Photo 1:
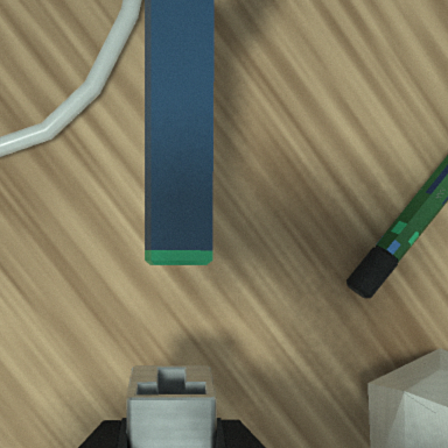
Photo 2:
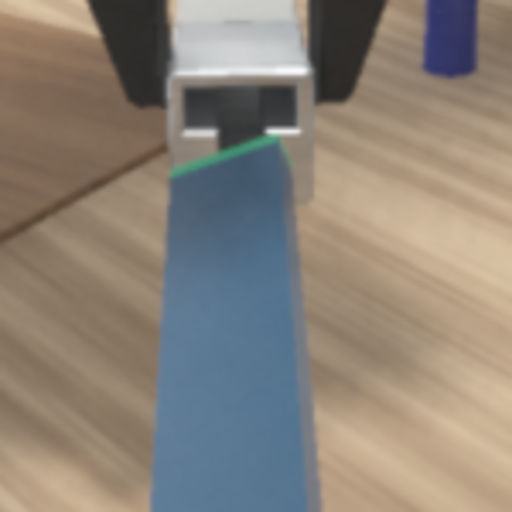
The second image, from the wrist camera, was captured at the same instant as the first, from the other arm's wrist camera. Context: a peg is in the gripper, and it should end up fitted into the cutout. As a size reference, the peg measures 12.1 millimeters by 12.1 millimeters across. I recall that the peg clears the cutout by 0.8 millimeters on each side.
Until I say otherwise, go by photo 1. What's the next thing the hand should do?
Swing the peg's back end 9.5° nearer to the camera, pivoting on its tip. Turn it 19.8° clockwise, as seen from its back end. Move the peg 1.7 mm further from the camera. Then push it straight in.
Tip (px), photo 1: (171, 264)
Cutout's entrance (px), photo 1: (171, 380)
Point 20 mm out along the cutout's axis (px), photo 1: (170, 286)
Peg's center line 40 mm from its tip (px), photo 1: (171, 55)
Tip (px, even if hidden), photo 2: (244, 194)
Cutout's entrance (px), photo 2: (241, 140)
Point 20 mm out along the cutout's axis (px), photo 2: (244, 194)
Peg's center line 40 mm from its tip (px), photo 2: (251, 424)
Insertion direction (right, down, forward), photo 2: [-0.01, -0.34, 0.94]
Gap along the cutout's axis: 24.8 mm
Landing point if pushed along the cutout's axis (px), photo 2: (240, 127)
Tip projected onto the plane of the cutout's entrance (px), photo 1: (171, 383)
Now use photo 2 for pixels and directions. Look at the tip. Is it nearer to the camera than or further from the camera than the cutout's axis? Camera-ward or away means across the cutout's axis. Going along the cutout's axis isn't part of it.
Nearer
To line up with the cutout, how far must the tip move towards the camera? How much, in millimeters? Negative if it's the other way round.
-1.7
